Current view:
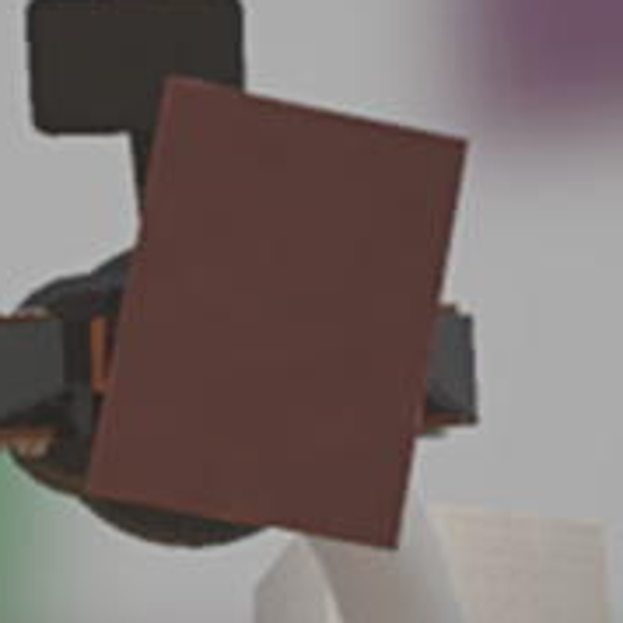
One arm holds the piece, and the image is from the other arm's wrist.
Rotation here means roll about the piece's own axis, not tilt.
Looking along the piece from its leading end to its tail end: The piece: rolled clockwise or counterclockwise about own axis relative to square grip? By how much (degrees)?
13° clockwise

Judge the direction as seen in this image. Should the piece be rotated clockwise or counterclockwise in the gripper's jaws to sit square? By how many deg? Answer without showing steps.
13° counterclockwise

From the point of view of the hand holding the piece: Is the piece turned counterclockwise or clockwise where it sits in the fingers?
counterclockwise
